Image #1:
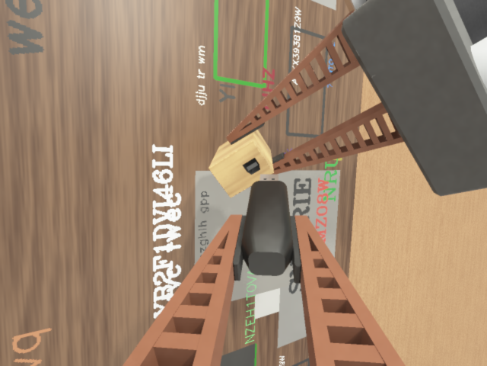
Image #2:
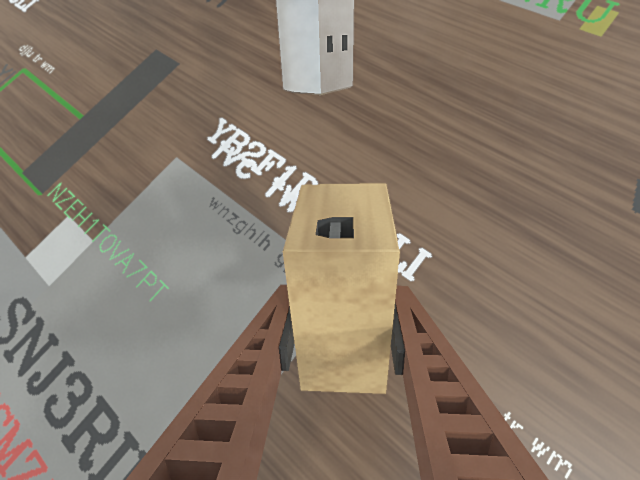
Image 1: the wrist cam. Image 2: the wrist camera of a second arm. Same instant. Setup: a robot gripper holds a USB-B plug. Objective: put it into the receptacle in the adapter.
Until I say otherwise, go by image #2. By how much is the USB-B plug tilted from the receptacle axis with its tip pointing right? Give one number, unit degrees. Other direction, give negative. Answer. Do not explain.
-1
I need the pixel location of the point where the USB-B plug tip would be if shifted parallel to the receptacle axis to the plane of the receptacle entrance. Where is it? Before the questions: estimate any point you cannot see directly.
(324, 252)
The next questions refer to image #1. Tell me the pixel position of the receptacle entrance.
(252, 166)
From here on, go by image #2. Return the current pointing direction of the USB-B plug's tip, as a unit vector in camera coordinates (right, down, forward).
[0.03, 0.86, 0.51]
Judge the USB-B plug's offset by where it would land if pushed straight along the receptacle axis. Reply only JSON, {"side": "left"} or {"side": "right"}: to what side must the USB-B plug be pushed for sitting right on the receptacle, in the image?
{"side": "right"}
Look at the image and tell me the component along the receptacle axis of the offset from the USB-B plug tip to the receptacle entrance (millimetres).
28.4
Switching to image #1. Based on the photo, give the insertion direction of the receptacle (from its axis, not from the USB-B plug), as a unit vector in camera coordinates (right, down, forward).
[0.05, -0.40, 0.91]
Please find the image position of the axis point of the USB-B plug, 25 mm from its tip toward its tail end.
(268, 209)
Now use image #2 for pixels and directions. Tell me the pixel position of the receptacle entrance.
(334, 227)
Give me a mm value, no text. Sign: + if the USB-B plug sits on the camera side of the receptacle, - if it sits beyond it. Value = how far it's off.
8.8
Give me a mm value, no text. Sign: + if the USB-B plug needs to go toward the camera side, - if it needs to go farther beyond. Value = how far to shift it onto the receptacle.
-8.8
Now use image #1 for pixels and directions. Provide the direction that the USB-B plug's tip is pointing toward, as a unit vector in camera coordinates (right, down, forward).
[0.10, -0.42, 0.90]
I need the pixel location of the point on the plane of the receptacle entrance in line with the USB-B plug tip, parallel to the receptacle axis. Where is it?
(267, 161)
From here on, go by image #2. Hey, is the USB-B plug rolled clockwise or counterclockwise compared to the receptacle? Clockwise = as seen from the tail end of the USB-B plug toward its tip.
clockwise
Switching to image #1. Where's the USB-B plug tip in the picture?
(269, 181)
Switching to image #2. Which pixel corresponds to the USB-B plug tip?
(316, 90)
